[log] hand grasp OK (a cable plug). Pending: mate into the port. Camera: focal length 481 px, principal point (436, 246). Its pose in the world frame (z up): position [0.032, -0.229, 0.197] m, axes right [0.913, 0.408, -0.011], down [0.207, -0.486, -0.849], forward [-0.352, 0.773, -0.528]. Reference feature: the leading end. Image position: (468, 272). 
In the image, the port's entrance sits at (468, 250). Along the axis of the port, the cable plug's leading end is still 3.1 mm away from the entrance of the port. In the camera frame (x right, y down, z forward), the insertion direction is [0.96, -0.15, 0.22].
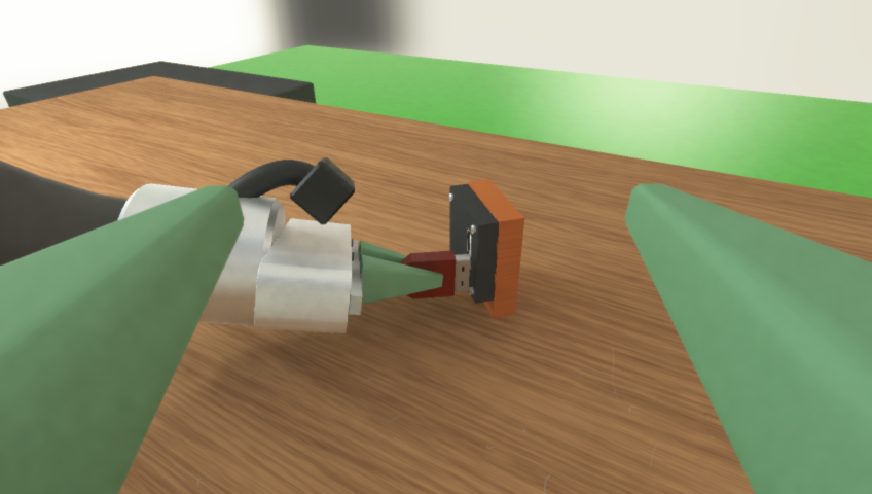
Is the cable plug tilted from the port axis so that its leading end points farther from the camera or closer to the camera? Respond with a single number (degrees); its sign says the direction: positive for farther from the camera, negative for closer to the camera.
-7.5

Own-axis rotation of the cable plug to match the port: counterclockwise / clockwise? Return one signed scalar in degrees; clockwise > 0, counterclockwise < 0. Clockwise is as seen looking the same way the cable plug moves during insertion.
-6.3

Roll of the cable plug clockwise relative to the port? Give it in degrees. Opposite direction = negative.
6.3

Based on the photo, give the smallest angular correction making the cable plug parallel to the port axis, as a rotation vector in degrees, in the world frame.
[0, 0, 9]

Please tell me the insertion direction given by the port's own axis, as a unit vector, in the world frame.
[0.77, 0.64, 0.00]

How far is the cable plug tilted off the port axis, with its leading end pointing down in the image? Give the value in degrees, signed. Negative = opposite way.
5.5

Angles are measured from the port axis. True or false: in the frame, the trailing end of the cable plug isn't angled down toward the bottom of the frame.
True

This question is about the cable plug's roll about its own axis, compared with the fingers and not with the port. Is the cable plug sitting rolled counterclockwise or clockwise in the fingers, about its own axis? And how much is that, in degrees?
Clockwise, 24.7°

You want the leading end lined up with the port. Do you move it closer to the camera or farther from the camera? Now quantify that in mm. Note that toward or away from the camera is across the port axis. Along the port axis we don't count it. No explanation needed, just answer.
Farther, 3.0 mm

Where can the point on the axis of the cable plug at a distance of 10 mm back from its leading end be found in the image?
(452, 273)

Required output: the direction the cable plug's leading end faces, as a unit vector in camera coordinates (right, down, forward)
[0.99, -0.06, 0.09]

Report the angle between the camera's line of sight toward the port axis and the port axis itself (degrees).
73.5°

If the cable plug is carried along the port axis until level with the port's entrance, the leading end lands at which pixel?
(473, 271)
